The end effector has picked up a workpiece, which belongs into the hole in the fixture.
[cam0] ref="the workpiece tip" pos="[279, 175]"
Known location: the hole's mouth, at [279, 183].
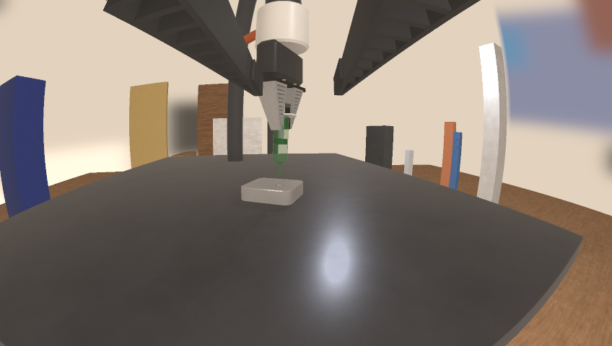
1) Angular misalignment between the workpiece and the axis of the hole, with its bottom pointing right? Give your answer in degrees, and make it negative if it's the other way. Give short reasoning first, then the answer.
Bottom at [279, 175]
50 mm back along its center line: [280, 135]
If it were straight, that would be at [279, 135]
The difference has a component of 1.6 px right
At about 0.8 px/mm, that's 1.6 / 0.8 = 2.0 mm
Its upper end leans asin(2.0 / 50) = 2° that way, so its bottom points left
Answer: -2
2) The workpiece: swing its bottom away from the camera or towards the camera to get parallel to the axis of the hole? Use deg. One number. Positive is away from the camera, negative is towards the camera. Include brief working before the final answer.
If it were straight, the workpiece would be seen about 79° from end-on
It's seen about 87° from end-on
Its upper end leans 87 - 79 = 8° away from the camera, so its bottom points towards the camera
Answer: +8
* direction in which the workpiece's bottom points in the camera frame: [-0.04, 1.00, 0.03]
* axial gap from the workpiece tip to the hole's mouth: 10.7 mm
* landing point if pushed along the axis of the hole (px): [279, 183]
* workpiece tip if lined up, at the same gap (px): [279, 175]
